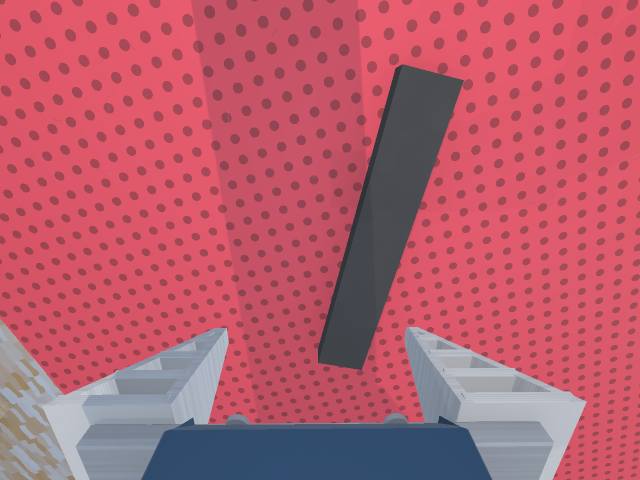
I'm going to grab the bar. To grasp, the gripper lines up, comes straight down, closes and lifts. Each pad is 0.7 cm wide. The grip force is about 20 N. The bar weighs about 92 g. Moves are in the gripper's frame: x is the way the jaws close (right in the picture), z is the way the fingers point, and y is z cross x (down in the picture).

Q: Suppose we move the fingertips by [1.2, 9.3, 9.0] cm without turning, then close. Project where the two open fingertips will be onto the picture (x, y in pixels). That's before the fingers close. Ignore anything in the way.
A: [288, 357] and [377, 356]

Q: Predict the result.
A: It's held firmly, and lifts cleanly.
